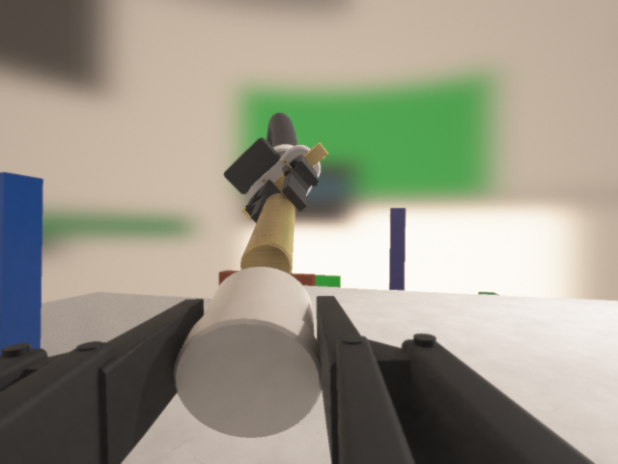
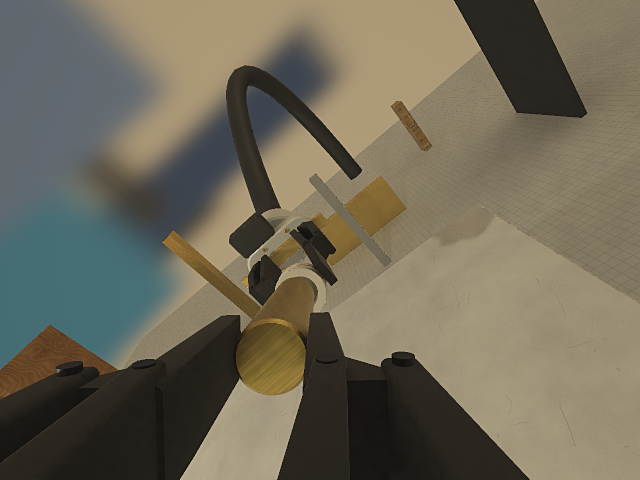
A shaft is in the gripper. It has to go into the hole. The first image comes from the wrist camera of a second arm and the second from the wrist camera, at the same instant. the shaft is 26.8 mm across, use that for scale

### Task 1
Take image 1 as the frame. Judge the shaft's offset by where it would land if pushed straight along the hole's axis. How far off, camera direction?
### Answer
4.1 mm too close to the camera.

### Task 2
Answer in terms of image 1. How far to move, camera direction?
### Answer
4.1 mm away from the camera.
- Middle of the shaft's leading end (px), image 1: [266, 267]
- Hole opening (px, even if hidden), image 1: [262, 312]
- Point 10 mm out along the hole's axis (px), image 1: [264, 299]
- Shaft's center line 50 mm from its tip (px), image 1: [273, 235]
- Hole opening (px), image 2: [300, 294]
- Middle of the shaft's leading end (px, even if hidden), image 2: [295, 296]
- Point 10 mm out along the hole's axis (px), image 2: [299, 296]
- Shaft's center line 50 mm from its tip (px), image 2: [289, 312]
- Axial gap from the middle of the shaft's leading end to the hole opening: 34.4 mm
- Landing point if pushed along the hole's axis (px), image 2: [298, 288]
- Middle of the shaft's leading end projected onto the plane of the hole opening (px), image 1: [258, 302]
